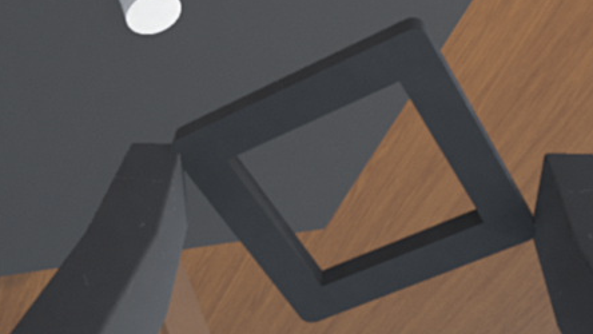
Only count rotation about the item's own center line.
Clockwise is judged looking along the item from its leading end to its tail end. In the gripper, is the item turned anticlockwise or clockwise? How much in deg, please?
30° clockwise
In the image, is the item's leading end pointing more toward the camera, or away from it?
Away
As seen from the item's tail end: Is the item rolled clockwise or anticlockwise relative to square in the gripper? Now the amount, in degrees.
30° anticlockwise
